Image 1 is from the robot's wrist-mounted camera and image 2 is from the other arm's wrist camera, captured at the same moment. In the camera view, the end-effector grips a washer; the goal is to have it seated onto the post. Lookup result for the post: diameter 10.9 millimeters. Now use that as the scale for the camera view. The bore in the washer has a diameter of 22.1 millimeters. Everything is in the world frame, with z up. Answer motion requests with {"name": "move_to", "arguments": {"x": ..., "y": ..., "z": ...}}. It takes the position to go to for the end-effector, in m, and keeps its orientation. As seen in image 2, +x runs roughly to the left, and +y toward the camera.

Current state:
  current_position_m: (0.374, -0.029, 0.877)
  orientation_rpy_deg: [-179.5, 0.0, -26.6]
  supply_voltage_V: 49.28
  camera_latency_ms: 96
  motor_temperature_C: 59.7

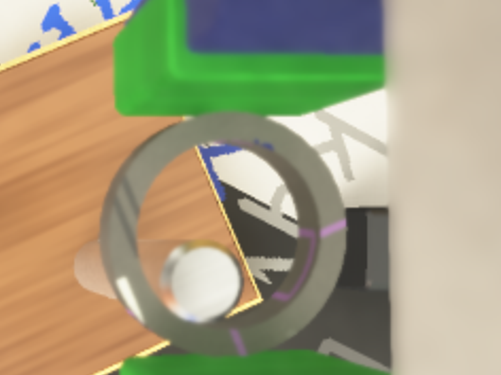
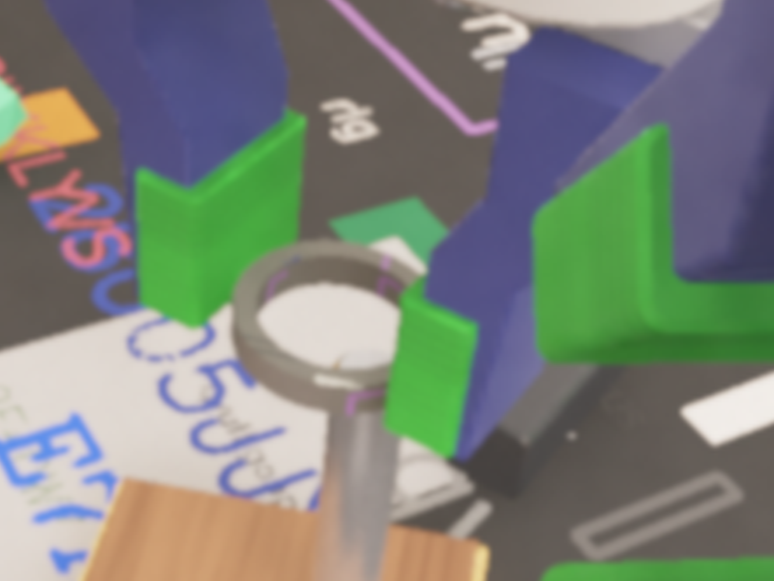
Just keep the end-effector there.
{"name": "move_to", "arguments": {"x": 0.374, "y": -0.029, "z": 0.877}}
